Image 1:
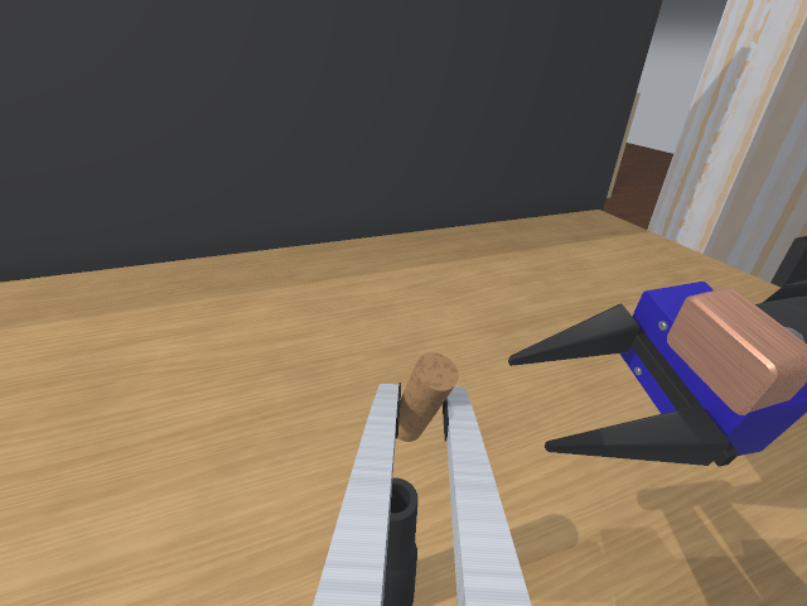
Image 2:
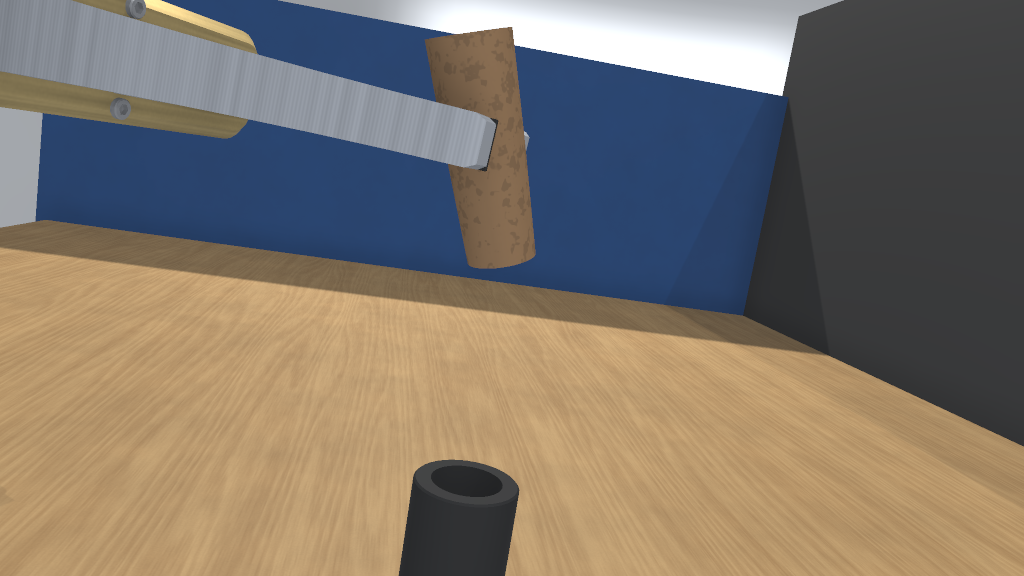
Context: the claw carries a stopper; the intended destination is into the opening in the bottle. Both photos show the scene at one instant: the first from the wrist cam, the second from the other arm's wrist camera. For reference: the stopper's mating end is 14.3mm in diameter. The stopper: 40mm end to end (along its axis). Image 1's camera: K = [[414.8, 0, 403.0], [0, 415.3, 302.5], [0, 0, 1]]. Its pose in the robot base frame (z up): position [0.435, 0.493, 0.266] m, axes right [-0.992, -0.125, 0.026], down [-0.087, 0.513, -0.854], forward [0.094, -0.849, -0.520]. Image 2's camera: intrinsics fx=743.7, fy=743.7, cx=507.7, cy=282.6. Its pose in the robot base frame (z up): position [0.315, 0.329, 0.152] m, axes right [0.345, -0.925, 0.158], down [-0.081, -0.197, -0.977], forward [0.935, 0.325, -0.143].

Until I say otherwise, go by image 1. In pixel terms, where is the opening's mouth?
(394, 497)

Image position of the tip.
(406, 426)

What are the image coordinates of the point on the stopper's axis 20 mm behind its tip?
(420, 401)

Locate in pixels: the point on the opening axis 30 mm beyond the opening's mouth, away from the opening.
(395, 454)

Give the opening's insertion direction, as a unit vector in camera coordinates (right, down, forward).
[-0.03, 0.85, 0.52]

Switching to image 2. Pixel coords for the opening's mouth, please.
(466, 480)

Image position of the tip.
(501, 257)

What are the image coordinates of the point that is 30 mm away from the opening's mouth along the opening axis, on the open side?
(489, 336)

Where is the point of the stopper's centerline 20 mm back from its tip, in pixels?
(485, 151)

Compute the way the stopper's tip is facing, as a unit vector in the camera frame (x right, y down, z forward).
[0.14, 0.94, 0.30]

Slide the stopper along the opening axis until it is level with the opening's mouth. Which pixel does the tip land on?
(464, 489)

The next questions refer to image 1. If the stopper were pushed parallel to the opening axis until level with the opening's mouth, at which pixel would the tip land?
(403, 496)

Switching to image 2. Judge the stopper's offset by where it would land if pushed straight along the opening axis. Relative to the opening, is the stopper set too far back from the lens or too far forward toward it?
Too far forward toward the lens, 4 mm.

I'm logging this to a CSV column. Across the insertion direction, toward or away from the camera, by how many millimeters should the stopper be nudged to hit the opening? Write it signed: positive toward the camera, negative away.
-4

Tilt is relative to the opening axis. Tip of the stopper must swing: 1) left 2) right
1

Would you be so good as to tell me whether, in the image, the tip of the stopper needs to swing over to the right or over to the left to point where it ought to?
It needs to swing 17° over to the left.

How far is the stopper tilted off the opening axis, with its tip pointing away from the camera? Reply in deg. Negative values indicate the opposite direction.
10

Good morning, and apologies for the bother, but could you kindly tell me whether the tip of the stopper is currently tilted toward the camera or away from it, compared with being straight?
Away

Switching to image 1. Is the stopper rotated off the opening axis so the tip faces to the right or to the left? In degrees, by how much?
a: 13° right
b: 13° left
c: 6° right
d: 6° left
b

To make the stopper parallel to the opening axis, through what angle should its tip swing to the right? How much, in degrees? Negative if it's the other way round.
13
